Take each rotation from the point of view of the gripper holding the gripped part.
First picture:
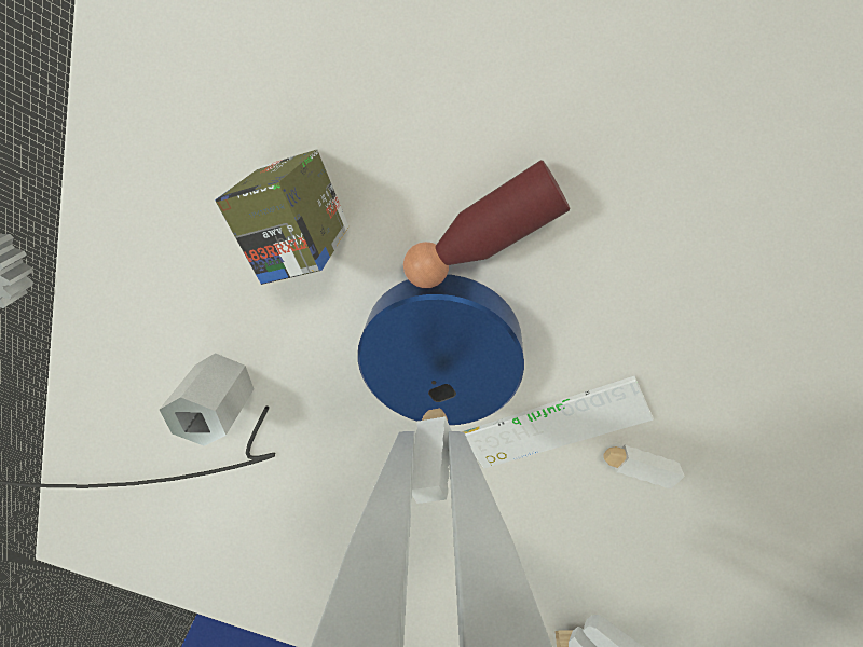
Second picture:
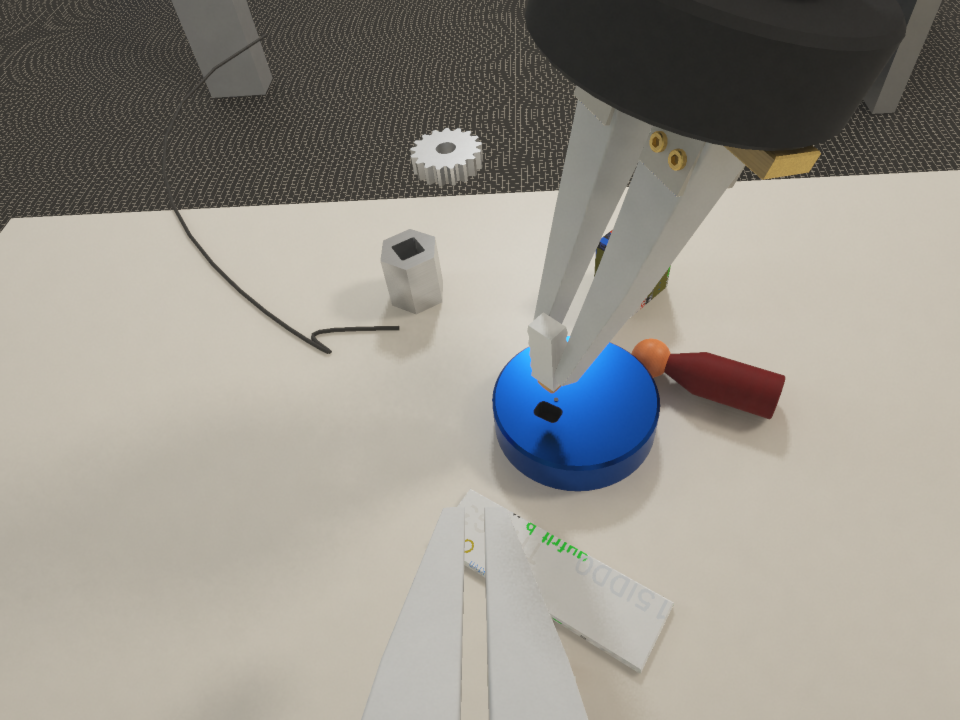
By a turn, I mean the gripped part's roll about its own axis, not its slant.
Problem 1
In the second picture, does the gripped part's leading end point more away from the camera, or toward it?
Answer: away
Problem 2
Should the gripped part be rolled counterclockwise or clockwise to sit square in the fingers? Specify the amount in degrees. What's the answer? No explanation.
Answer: clockwise, 18°
